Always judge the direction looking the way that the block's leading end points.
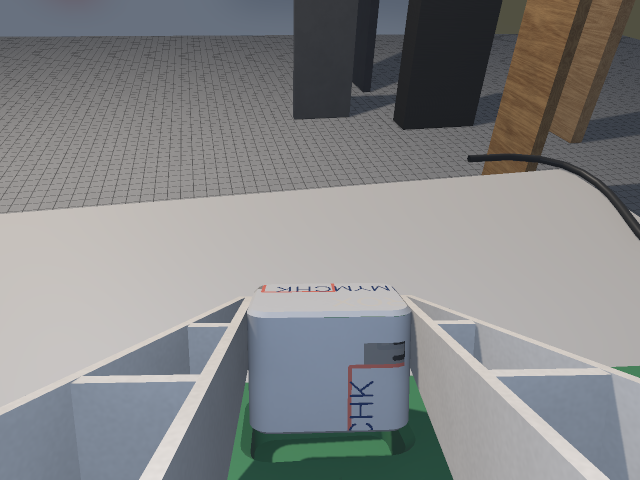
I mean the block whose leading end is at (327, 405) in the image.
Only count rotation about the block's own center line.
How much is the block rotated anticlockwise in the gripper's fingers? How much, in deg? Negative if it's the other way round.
0
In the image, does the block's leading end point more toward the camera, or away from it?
Away
